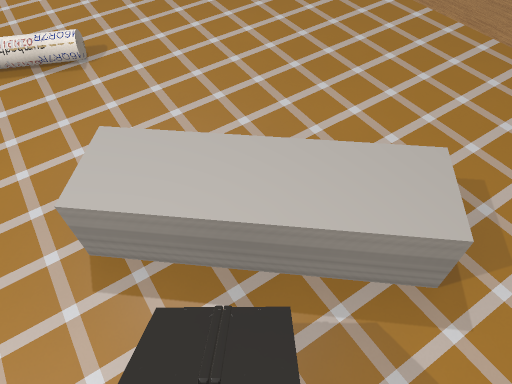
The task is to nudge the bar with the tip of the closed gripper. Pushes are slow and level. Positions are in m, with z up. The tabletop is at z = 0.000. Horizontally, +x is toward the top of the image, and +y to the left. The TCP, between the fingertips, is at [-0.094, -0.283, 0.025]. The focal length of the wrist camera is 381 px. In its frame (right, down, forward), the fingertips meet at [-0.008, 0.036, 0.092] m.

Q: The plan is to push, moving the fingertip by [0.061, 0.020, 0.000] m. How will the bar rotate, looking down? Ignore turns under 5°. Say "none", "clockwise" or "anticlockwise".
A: clockwise

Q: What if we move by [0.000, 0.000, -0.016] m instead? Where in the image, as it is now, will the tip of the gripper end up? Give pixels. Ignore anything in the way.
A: [230, 358]

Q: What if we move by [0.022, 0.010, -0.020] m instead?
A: [203, 290]

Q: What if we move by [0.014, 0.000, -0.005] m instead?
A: [229, 295]

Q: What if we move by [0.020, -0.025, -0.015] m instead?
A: [313, 287]

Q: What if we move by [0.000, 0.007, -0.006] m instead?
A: [198, 347]
